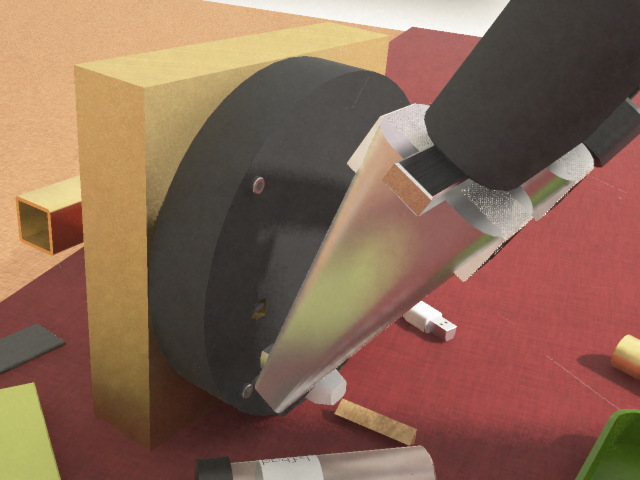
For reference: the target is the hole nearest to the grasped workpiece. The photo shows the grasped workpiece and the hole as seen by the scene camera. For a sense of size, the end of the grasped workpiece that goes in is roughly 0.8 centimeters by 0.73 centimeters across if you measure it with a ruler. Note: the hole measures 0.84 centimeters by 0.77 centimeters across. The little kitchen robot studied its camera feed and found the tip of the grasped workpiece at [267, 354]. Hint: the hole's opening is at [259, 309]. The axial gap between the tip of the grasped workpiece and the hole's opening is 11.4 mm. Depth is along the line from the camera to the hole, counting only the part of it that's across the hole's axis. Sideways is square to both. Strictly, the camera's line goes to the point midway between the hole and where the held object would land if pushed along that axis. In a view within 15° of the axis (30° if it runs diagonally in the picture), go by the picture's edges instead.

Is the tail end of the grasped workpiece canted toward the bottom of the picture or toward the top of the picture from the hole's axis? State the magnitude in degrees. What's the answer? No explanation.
1 degree down
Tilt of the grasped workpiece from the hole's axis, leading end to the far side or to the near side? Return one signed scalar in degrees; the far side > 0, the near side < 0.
1
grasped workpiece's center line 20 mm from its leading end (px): [309, 377]
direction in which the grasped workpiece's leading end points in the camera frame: [-0.79, -0.33, 0.52]
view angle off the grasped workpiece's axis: 59 degrees
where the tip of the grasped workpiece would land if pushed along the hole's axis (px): [243, 342]
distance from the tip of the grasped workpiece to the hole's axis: 13 mm
